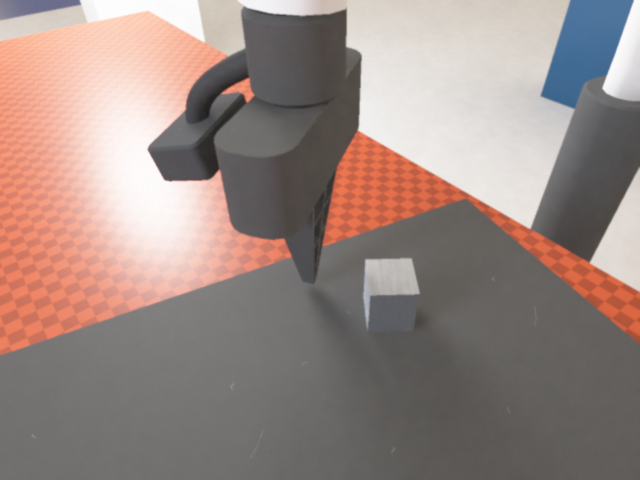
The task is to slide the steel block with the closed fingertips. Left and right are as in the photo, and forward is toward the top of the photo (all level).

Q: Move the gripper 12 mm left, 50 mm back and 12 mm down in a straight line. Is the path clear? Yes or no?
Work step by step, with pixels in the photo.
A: Path of the gripper's tip: (309, 280) to (290, 348)
Height above the table: 5 mm to -7 mm
After 22 mm, a finger hits the table at (296, 303).
Answer: No
